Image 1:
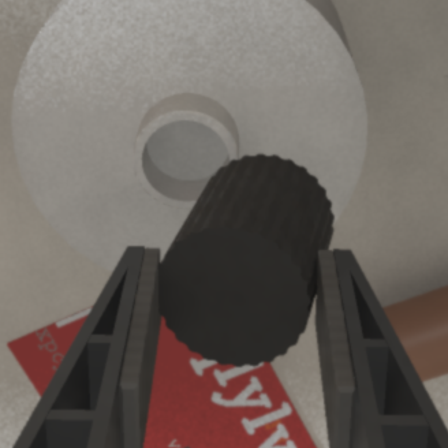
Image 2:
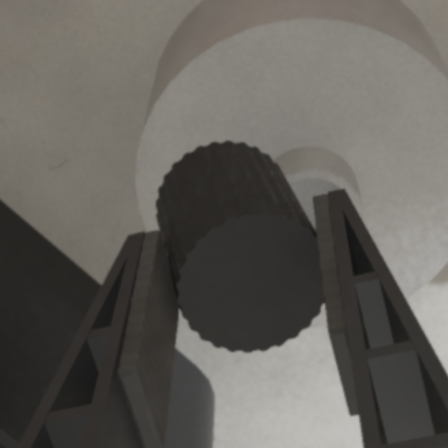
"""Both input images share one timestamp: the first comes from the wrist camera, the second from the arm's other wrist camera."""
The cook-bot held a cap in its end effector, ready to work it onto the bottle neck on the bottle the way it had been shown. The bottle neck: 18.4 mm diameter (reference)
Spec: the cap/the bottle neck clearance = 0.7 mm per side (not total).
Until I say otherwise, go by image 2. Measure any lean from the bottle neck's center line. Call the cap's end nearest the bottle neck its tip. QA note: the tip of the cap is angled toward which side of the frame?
Left
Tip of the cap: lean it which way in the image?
Right
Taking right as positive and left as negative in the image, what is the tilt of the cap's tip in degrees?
-11°
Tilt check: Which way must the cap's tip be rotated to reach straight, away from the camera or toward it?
The tip must be rotated 2° toward the camera.
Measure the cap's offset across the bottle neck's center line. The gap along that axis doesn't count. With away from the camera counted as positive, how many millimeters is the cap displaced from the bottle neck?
-5.3 mm
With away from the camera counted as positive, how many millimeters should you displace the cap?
5.3 mm
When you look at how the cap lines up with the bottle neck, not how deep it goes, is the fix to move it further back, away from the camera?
Yes
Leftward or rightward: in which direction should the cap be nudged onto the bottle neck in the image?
Rightward
